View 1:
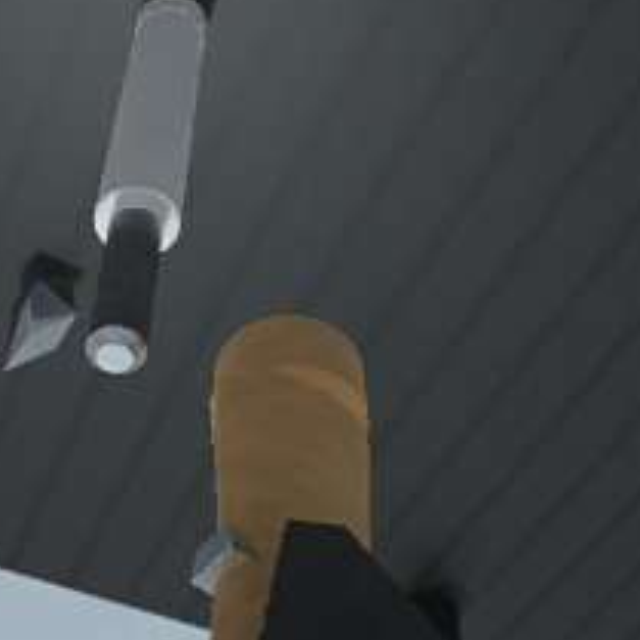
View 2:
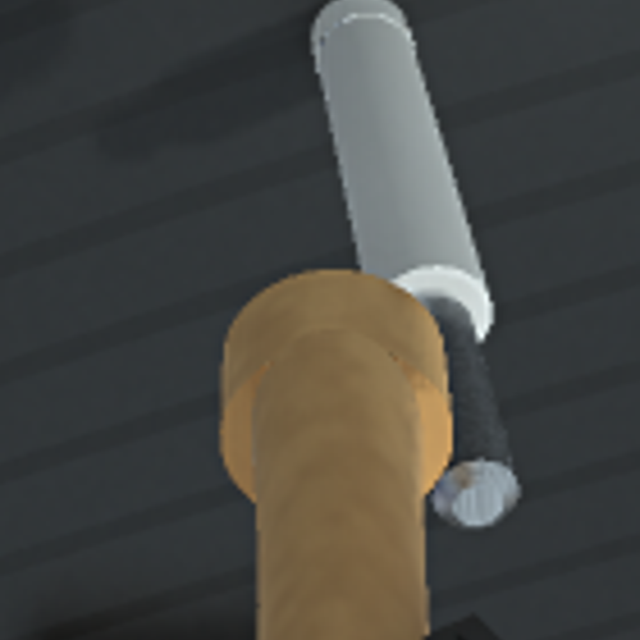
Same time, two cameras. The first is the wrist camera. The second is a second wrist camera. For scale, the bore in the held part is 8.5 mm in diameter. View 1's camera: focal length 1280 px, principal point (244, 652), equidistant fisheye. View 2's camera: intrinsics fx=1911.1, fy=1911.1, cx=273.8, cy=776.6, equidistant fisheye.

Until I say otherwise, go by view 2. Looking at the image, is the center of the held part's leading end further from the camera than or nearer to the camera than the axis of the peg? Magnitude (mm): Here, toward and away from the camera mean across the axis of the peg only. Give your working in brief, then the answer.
View 2: leading end at (333, 359), peg at (478, 505)
View 1: leading end at (288, 375), peg at (114, 358)
Let g be the gap along the axis, d the offset away from view 2's camera, and s the offset to the right in view 2
s ≈ -9.6 mm
In view 2 it looks -14.7 mm out along the axis: 0.64 g + 0.76 d + 0.03 s = -14.7
In view 1 it looks -1.4 mm out along the axis: 0.64 g - 0.26 d + 0.72 s = -1.4
Solving: g = 0.7 mm, d = -19.5 mm
Answer: 19.5 mm nearer

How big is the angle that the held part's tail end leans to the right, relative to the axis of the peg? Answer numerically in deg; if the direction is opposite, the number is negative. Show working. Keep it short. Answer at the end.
Leading end at (333, 359)
30 mm back along its center line: (343, 606)
If it were straight, that would be at (373, 597)
The difference has a component of 31.6 px to the left
At about 13.98 px/mm, that's 31.6 / 13.98 = 2.3 mm
Its tail end leans asin(2.3 / 30) = 4° that way, so its leading end points to the right
Answer: -4
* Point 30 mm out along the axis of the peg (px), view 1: (87, 534)
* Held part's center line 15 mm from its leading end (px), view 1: (291, 451)
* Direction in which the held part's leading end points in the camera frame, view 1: [0.00, -0.75, 0.66]
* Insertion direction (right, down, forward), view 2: [-0.07, -0.73, 0.68]
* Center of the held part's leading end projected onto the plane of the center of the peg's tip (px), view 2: (332, 353)
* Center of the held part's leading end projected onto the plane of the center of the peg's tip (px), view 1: (288, 370)

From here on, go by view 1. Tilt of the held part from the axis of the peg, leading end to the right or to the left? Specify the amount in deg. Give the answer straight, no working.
1° left
